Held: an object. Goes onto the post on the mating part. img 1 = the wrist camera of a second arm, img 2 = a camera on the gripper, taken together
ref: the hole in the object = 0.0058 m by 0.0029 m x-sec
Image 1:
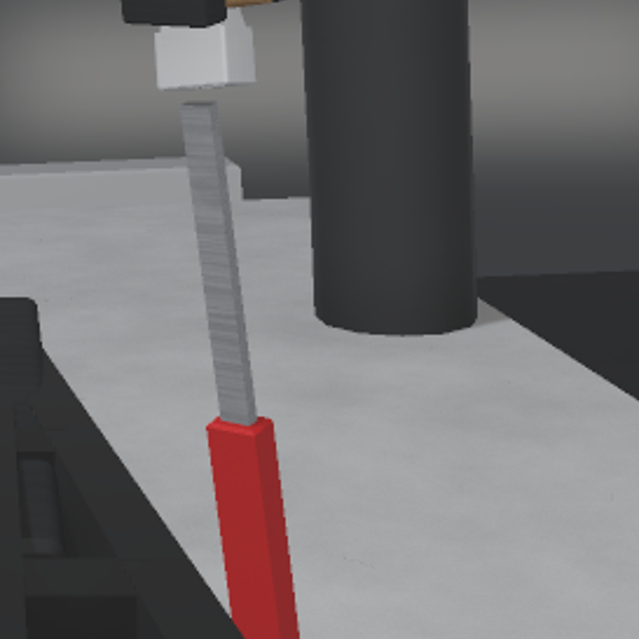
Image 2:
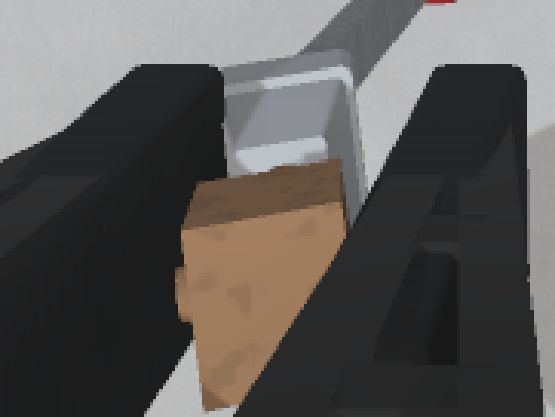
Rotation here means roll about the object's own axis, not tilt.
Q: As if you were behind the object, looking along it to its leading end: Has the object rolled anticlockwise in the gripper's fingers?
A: yes
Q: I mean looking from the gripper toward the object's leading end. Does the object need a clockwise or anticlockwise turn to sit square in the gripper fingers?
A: clockwise
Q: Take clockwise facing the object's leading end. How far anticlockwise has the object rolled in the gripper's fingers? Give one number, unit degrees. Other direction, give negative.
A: -7
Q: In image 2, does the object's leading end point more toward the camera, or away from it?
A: away
